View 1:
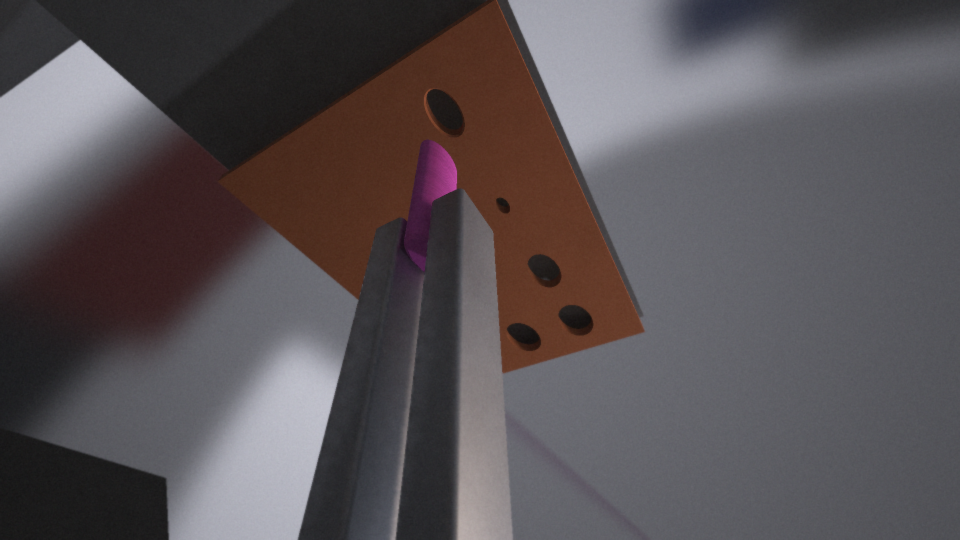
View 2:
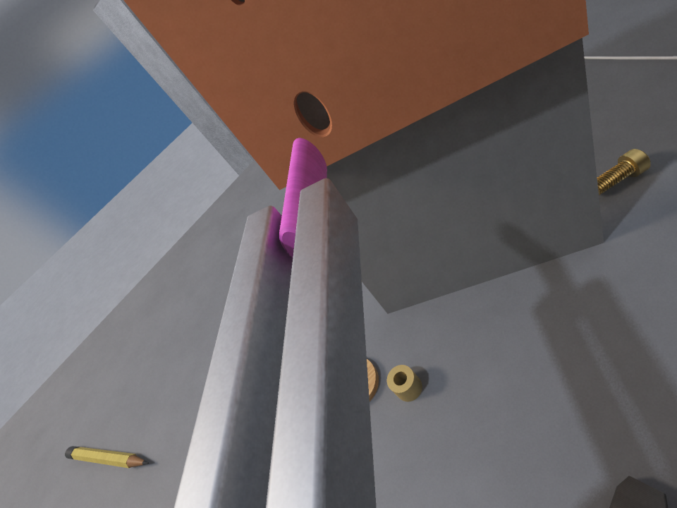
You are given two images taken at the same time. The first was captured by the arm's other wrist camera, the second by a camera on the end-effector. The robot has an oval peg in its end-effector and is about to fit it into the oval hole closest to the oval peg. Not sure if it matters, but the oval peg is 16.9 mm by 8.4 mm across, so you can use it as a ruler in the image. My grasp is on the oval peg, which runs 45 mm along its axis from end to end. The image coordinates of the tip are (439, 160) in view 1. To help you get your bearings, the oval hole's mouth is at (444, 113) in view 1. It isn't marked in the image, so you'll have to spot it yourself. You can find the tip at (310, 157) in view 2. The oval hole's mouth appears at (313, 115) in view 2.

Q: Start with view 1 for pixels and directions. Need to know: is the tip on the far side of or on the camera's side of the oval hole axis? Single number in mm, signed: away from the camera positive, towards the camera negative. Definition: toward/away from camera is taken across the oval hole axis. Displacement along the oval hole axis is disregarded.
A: 0.5
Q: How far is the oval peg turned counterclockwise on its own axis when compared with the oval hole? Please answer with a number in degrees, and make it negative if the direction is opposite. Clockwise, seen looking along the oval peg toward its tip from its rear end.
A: 0
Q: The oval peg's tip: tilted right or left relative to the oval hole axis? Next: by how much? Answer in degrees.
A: 0 degrees
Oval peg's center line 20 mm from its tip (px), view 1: (435, 197)
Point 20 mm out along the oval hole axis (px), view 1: (442, 140)
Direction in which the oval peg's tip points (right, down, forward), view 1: [-0.01, -0.71, 0.71]
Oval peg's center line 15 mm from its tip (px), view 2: (308, 183)
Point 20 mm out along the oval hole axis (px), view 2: (311, 140)
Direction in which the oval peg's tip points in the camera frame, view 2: [-0.01, -0.71, 0.71]
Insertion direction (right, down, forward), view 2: [-0.01, -0.71, 0.71]
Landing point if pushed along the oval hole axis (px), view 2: (314, 114)
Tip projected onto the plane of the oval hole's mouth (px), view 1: (443, 114)
